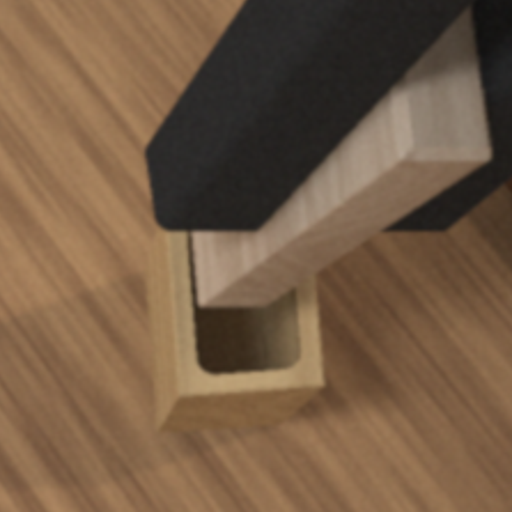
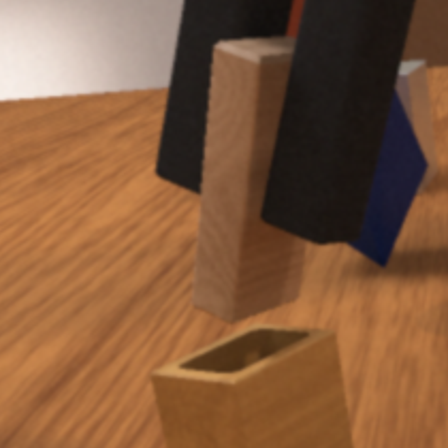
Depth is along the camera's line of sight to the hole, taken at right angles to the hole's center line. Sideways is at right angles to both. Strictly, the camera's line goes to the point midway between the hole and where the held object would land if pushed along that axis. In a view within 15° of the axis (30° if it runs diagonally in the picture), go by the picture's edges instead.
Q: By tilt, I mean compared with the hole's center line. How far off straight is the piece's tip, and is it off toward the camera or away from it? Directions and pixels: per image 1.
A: 12°, toward the camera
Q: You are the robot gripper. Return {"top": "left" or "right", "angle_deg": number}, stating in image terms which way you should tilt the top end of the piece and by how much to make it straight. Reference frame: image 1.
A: {"top": "left", "angle_deg": 14}
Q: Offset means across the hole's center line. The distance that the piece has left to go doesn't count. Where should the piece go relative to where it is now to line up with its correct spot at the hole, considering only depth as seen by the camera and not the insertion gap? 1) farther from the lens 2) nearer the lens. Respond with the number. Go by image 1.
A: 2
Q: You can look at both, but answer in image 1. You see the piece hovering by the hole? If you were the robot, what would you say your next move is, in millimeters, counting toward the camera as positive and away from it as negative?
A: +3 mm
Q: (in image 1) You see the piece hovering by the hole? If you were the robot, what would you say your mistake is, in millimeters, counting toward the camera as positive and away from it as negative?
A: -3 mm
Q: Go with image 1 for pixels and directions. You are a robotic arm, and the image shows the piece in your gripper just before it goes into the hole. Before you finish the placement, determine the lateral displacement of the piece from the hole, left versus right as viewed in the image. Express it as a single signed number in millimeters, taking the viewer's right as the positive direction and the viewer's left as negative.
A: -5 mm
